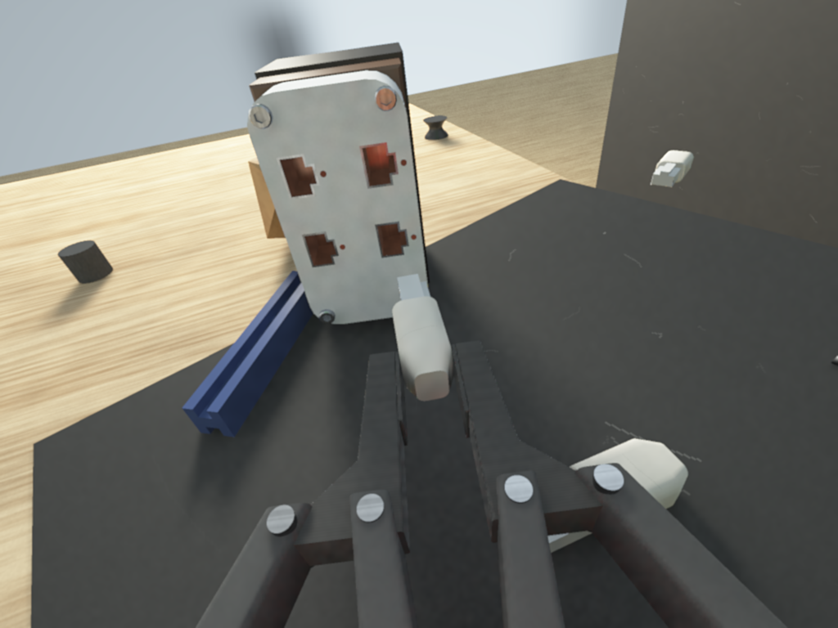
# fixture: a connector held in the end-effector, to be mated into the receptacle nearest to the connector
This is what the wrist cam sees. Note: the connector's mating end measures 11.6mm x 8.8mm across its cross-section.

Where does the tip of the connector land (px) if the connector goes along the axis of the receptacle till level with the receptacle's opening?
(405, 253)
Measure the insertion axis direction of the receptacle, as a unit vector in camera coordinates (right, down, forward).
[-0.08, -0.62, 0.78]
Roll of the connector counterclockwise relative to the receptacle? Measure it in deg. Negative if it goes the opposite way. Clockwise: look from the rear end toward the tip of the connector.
-1
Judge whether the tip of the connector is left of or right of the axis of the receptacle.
Right
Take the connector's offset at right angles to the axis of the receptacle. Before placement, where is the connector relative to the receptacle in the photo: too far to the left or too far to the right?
It's too far to the right.
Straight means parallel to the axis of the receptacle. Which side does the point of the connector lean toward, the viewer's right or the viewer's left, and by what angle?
The viewer's left, 4°
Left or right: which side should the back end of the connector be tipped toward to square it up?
Left
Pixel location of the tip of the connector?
(409, 290)
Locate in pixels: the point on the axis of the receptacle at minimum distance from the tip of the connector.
(391, 276)
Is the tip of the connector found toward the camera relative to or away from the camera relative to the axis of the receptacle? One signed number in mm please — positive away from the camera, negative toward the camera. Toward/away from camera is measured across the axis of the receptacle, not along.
+5.8
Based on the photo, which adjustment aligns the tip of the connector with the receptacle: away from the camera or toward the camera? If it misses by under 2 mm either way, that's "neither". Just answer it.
Toward
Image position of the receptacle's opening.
(390, 240)
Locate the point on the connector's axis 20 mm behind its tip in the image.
(418, 329)
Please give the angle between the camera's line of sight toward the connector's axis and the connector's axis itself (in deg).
35
